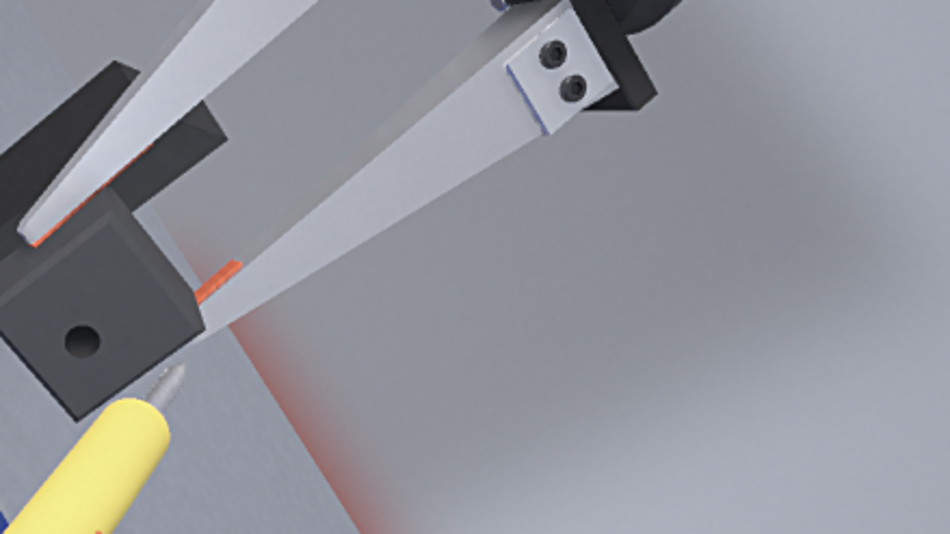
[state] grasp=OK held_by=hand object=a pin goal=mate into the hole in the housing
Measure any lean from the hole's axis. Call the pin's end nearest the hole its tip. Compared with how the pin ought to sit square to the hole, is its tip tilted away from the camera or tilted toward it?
Away from the camera
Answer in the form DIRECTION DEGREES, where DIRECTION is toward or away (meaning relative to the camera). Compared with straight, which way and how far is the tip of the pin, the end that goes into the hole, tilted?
away 4.8
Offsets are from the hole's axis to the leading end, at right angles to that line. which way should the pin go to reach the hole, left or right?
left
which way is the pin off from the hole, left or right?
right
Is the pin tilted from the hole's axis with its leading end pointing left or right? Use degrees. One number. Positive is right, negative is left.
+19.9
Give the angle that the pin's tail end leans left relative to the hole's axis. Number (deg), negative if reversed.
+19.9
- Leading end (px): (183, 365)
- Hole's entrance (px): (82, 341)
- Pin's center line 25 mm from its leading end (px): (142, 420)
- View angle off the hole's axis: 21.4°
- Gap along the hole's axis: 12 mm
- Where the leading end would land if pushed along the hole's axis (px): (177, 340)
